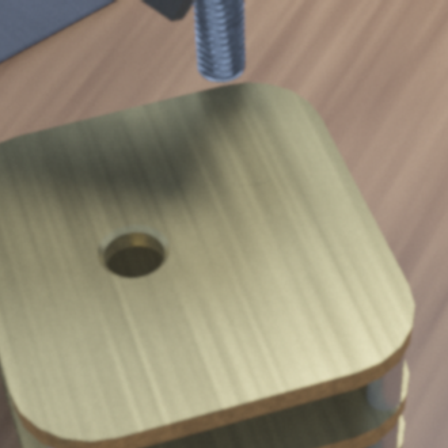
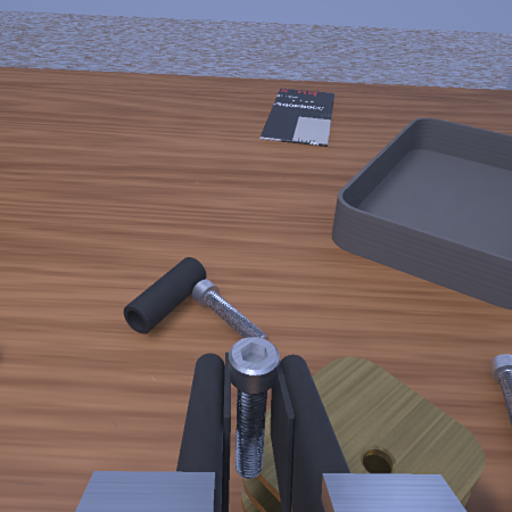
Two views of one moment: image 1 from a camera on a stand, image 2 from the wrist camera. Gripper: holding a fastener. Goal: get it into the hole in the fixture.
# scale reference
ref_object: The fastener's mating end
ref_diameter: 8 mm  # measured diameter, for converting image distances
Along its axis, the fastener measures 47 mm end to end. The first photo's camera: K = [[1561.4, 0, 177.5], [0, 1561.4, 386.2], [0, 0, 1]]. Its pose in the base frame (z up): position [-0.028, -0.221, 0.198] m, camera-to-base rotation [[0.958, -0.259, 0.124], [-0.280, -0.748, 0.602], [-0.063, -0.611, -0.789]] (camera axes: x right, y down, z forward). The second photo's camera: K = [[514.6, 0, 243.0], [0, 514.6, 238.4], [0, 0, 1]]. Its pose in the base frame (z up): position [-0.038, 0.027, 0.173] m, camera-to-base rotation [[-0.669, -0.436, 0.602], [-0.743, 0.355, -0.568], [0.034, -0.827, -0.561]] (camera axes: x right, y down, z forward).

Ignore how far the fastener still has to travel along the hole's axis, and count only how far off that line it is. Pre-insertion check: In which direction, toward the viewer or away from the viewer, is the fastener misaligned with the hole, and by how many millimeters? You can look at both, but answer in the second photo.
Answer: Toward the viewer, 14.7 mm

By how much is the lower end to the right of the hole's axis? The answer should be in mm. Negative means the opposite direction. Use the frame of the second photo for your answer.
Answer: -36.6

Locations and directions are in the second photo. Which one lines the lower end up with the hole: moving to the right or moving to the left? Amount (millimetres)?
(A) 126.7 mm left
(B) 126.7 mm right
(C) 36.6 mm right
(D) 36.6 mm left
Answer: C

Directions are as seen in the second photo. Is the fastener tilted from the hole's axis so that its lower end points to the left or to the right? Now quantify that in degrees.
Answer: 1 degree right

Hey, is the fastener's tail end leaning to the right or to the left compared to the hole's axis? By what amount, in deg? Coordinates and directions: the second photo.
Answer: 1 degree left

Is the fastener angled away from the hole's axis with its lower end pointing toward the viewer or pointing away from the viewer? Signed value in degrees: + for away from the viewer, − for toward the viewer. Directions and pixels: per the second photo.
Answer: 0
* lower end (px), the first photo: (221, 67)
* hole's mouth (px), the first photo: (133, 251)
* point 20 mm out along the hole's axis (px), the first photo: (120, 151)
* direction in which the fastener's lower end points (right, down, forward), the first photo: [0.05, 0.62, 0.79]
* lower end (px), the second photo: (248, 467)
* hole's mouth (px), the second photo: (378, 461)
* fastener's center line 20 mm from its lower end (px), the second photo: (250, 423)
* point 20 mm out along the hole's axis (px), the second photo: (391, 419)
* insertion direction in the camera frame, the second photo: [-0.03, 0.83, 0.56]
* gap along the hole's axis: 1.8 mm
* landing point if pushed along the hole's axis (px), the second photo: (248, 470)
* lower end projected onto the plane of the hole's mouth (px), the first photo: (222, 76)

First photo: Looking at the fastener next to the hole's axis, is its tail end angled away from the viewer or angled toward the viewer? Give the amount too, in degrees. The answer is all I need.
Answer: 0 degrees

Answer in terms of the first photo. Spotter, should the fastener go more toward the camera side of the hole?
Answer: Yes

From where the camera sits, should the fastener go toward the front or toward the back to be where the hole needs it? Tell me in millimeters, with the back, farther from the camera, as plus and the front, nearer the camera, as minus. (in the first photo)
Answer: -36.2 mm
